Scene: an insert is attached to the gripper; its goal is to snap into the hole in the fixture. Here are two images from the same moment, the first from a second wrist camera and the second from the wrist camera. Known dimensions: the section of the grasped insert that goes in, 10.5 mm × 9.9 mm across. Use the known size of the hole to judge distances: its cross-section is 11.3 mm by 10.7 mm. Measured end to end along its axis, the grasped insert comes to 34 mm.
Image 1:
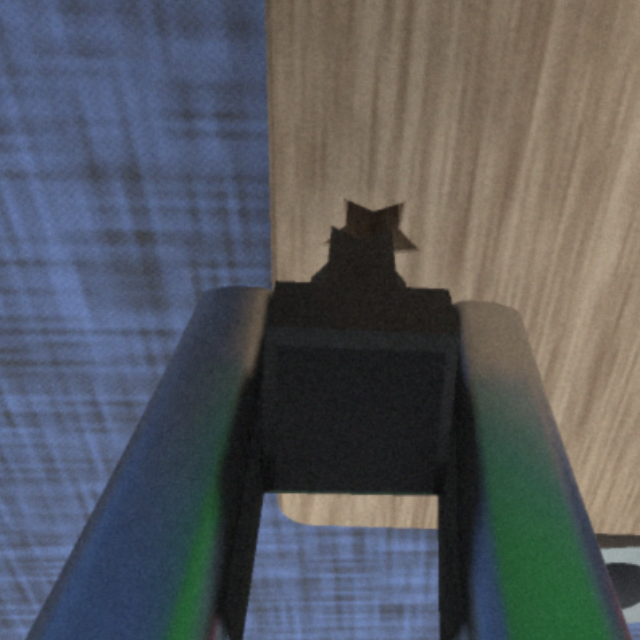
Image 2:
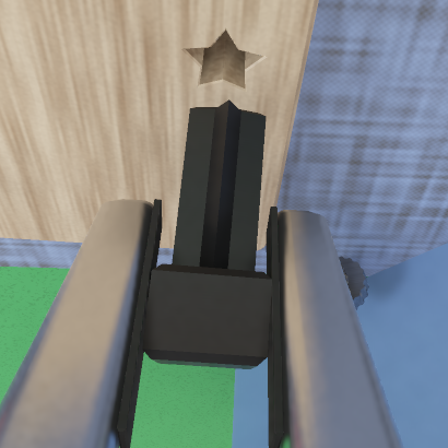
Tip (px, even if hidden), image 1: [359, 264]
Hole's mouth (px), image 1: [371, 234]
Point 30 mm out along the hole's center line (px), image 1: [361, 428]
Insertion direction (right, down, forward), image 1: [-0.04, -0.64, 0.77]
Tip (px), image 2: [228, 114]
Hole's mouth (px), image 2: [223, 63]
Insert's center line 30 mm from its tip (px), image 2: [207, 333]
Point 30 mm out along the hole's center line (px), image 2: [209, 238]
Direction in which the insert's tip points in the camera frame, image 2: [0.06, -0.95, 0.32]
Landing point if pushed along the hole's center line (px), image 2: [230, 74]
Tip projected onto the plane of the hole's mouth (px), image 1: [362, 220]

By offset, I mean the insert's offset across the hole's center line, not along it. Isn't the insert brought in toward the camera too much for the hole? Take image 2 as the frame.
No

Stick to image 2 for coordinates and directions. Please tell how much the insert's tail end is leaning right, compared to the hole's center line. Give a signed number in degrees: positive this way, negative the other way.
-1.1

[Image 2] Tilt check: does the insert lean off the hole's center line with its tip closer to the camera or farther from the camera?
Closer

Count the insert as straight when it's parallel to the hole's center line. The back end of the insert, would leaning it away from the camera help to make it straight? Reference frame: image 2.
No

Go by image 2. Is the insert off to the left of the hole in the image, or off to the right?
It's off to the right.
